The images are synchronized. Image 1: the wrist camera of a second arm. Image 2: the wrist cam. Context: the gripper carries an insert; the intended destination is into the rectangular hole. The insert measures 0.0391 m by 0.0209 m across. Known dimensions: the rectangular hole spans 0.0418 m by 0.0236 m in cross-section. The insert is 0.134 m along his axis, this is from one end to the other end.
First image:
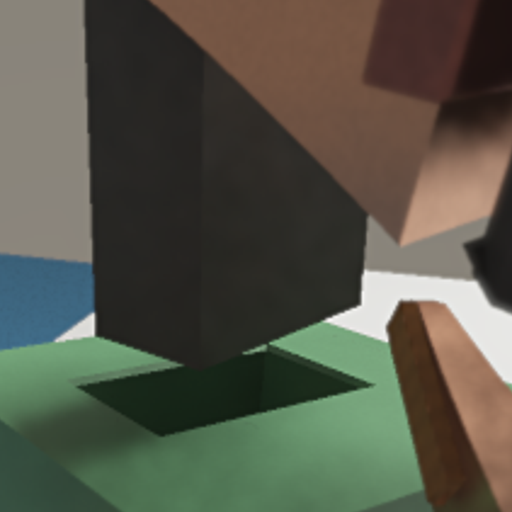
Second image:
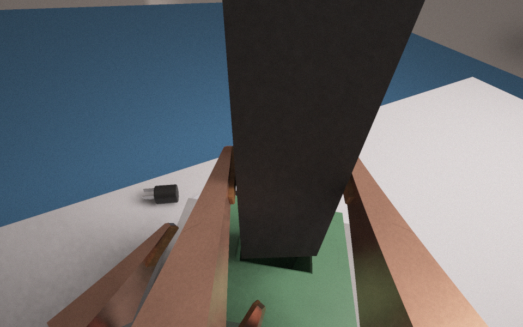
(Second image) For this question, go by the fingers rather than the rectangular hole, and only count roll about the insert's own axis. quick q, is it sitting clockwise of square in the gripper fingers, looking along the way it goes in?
no
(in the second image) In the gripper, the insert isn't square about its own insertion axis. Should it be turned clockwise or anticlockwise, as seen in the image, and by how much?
clockwise, 2.6°
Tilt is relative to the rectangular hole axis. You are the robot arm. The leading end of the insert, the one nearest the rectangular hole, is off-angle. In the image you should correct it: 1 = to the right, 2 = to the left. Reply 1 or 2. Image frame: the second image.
2
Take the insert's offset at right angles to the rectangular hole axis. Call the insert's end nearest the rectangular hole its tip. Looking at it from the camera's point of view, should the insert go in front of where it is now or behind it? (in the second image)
behind
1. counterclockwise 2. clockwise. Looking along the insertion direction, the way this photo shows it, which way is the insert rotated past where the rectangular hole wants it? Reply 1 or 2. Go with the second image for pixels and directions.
1
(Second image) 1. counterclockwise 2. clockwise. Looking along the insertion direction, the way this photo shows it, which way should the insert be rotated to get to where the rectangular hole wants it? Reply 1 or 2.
2
